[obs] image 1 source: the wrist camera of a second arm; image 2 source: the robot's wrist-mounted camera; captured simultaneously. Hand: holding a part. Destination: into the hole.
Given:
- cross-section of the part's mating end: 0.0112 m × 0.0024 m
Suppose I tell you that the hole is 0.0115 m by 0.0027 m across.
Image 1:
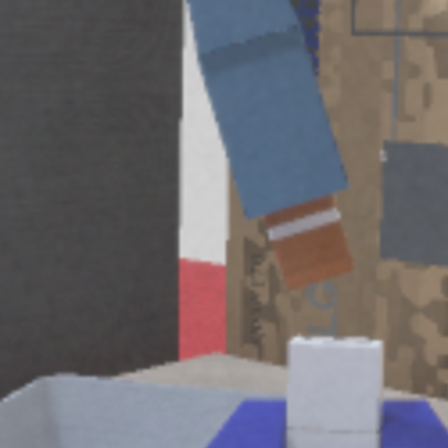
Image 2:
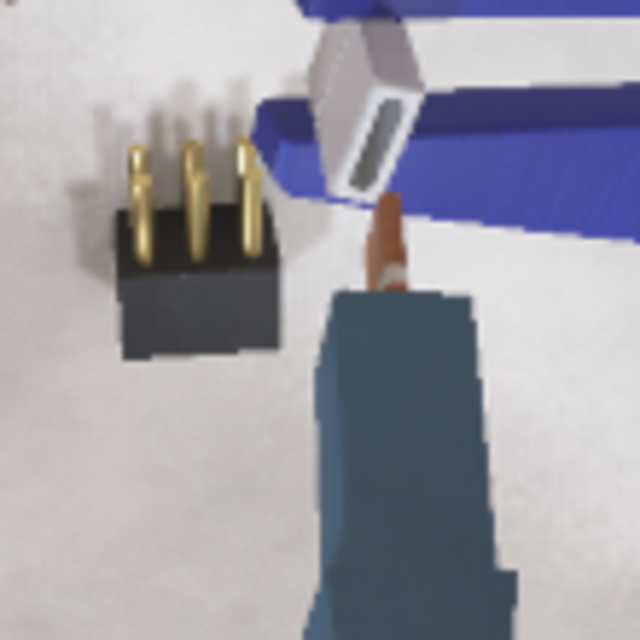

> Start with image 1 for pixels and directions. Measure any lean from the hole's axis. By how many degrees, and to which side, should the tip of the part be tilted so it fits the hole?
19° to the left

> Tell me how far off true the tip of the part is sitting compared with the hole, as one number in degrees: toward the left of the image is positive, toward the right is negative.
-19°

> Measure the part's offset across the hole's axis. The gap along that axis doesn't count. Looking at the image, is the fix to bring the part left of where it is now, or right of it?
The fix is to bring it right.
